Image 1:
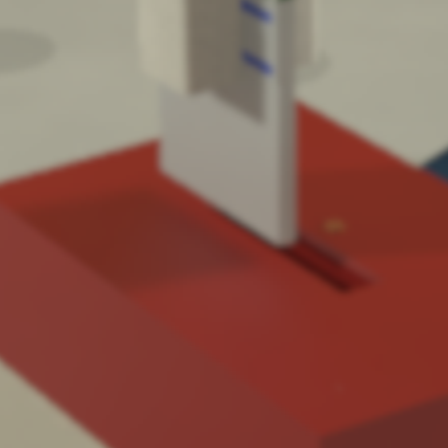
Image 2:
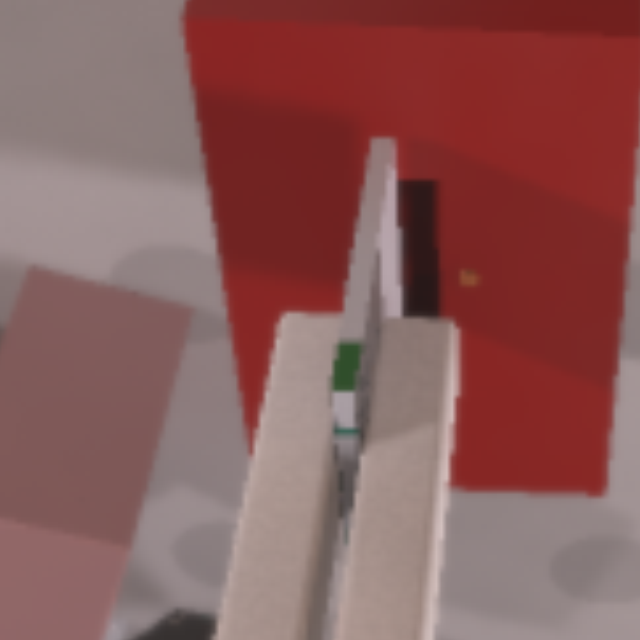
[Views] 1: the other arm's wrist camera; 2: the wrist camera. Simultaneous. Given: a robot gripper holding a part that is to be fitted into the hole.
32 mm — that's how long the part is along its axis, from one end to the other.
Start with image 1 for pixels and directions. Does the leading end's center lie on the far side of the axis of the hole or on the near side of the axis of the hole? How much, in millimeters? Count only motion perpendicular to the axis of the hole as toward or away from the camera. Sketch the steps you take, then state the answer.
Image 1: leading end at (226, 205), hole at (291, 241)
Image 2: leading end at (387, 226), hole at (418, 275)
Let g be the gap along the axis, d the offset away from image 1's camera, and s the offset to the right in image 1
s ≈ -6.8 mm
In image 1 it looks 3.9 mm out along the axis: 0.9 g + 0.43 d + 0.01 s = 3.9
In image 2 it looks -4.5 mm out along the axis: 0.72 g - 0.63 d + 0.31 s = -4.5
Solving: g = 1.7 mm, d = 5.7 mm
=> Far side, 5.7 mm
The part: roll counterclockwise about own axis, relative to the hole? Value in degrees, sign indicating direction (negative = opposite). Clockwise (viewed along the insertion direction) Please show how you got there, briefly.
Across its leading end, its midline runs from (218, 208) to (235, 203)
Matched to the hole, that would run from (218, 208) to (235, 203)
So it's rolled about 0°
=> 0
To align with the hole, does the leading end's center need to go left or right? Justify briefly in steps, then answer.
Leading end at (226, 205), hole at (291, 241)
Gap along the axis ≈ 1.7 mm
Pushed straight in, it lands at (227, 219)
Its miss has a component of 64.0 px left
Scale that way ≈ 9.34 px/mm
Offset = 64.0 / 9.34 = 6.9 mm
=> Right
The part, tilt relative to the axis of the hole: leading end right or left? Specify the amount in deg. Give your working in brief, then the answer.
Leading end at (226, 205)
10 mm back along its center line: (225, 119)
If it were straight, that would be at (225, 119)
The difference has a component of 0.0 px left
At about 9.45 px/mm, that's 0.0 / 9.45 = 0.0 mm
Its back end leans asin(0.0 / 10) = 0° that way
=> 0°
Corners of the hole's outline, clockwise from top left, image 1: (210, 204), (242, 194), (377, 280), (344, 290)
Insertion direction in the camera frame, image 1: [0.06, 0.84, 0.54]
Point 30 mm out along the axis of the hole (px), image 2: (389, 506)
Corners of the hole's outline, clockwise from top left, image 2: (394, 182), (435, 184), (439, 358), (402, 356)
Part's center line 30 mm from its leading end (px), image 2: (353, 462)
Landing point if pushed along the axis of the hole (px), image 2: (389, 215)
